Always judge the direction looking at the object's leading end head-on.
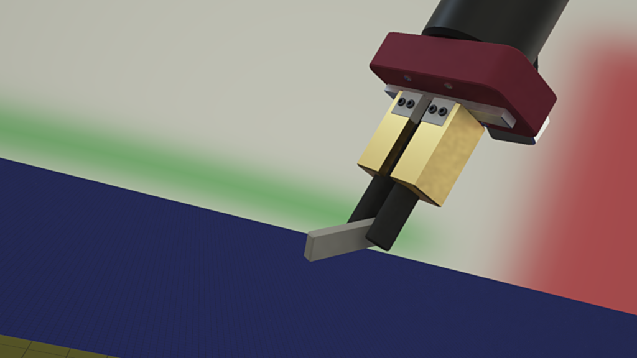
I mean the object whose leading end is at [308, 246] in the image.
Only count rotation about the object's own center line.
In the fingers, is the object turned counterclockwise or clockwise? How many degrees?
Clockwise, 11.5 degrees
